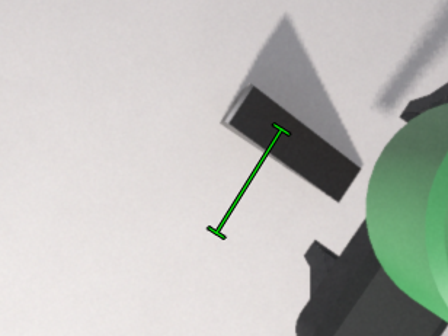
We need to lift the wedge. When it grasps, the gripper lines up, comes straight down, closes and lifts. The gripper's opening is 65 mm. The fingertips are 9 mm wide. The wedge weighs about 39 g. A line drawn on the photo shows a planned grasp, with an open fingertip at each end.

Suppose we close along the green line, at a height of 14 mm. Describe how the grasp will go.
A finger hits the wedge on the way in.
